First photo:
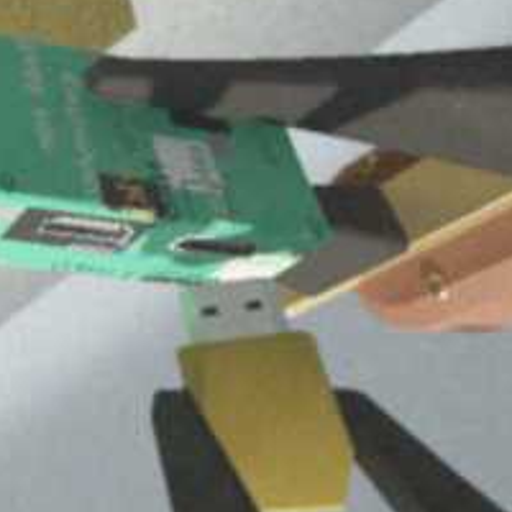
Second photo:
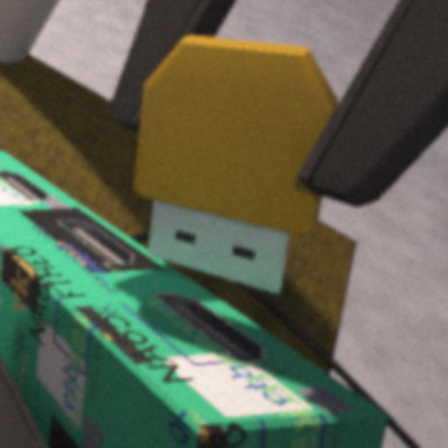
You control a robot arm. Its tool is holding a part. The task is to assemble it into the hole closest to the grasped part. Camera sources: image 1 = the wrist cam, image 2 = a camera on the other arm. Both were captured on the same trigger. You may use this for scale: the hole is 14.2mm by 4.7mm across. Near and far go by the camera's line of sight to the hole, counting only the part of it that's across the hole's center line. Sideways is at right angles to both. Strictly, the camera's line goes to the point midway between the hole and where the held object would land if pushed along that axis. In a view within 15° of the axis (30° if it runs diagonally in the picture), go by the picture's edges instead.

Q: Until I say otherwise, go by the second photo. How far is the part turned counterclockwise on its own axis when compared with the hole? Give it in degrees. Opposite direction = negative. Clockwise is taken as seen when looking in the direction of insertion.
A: +40

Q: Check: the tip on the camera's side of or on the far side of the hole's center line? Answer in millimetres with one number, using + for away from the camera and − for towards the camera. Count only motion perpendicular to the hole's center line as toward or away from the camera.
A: +1.8

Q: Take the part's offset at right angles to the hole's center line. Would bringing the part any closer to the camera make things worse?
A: No

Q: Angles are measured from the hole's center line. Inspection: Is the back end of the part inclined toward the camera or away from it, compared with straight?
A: The back end is inclined 2° toward the camera.

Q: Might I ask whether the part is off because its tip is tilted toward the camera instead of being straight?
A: No
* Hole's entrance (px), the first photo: (218, 245)
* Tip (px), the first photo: (224, 285)
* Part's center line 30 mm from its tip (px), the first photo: (291, 508)
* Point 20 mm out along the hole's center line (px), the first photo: (258, 373)
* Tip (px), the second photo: (213, 267)
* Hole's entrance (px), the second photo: (211, 324)
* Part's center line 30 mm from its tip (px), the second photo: (242, 47)
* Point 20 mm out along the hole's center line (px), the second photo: (232, 181)
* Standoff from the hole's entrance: 7.2 mm
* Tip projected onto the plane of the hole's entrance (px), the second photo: (205, 316)
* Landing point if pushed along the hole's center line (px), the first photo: (211, 242)

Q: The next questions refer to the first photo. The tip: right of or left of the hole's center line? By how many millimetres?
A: Left, 0.8 mm

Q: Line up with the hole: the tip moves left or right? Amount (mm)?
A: Right, 0.8 mm
